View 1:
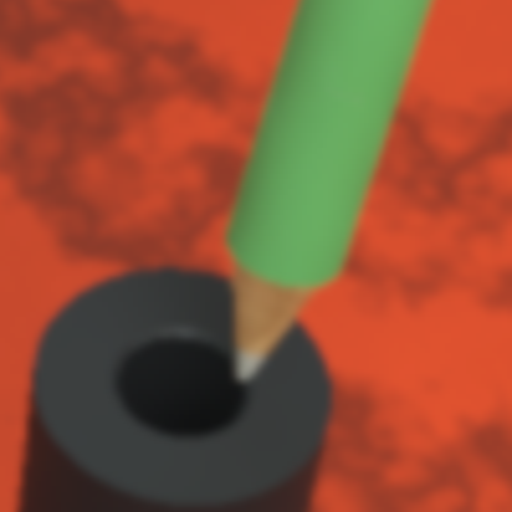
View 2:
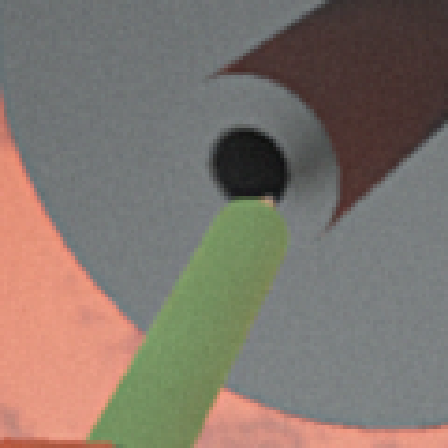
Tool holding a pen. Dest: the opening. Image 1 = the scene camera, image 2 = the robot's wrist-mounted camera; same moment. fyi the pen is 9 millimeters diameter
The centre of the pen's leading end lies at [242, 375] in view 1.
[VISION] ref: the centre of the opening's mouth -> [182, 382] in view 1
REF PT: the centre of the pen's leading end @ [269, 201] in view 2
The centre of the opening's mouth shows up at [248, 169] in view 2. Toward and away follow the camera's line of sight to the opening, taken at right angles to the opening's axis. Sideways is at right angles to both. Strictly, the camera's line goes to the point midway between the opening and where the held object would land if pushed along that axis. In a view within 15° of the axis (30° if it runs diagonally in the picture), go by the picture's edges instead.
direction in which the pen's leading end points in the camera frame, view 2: [0.17, -0.34, 0.92]
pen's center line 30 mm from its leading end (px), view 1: [345, 57]
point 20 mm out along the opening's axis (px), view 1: [210, 210]
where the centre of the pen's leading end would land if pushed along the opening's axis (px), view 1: [240, 385]
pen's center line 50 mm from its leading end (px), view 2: [180, 368]
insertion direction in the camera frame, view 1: [-0.04, 0.71, 0.71]
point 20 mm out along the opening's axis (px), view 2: [172, 227]
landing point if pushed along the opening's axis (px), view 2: [273, 198]

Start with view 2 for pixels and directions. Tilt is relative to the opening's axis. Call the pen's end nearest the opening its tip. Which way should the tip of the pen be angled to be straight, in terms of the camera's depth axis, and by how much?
Toward the camera, 13°

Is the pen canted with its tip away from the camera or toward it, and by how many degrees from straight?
Tip away from the camera, 13°

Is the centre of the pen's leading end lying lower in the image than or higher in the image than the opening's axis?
lower

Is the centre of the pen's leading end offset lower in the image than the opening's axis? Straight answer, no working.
yes
